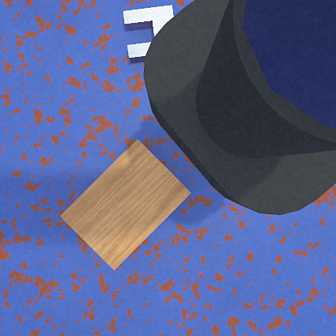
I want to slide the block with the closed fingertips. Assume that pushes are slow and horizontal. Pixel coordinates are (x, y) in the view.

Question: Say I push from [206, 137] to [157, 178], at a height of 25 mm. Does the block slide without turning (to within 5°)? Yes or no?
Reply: Yes
